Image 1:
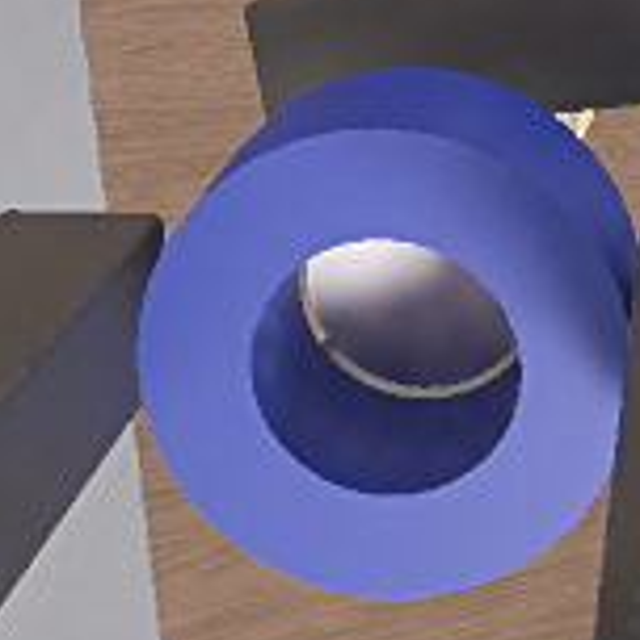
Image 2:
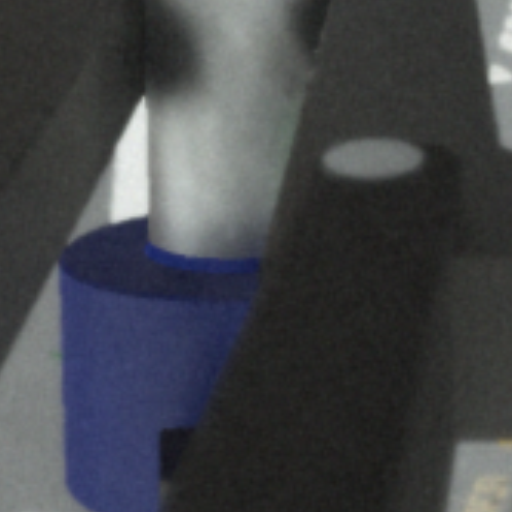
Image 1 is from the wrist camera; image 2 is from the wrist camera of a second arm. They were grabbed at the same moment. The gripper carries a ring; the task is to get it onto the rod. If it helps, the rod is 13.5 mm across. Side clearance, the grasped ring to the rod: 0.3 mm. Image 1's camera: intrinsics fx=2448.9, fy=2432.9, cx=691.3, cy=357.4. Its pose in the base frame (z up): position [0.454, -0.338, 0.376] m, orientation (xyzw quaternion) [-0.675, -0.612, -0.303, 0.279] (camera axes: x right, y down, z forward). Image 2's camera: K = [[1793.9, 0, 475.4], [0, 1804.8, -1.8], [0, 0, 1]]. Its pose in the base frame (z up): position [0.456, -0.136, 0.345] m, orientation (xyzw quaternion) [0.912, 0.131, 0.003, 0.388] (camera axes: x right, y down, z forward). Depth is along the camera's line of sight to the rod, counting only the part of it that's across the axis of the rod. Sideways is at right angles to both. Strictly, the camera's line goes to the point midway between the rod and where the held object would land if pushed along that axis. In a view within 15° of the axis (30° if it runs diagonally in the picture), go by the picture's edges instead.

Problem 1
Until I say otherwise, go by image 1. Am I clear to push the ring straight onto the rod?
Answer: Yes. It's lined up and straight, so guide it straight on.
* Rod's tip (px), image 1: (422, 279)
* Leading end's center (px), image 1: (420, 283)
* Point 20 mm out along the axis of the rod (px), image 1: (377, 391)
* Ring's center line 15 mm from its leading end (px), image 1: (388, 365)
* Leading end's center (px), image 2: (245, 245)
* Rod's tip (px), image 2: (245, 233)
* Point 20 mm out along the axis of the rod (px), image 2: (249, 505)
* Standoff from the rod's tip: 0.9 mm
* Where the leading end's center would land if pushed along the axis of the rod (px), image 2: (245, 233)
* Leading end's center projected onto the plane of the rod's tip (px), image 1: (422, 279)
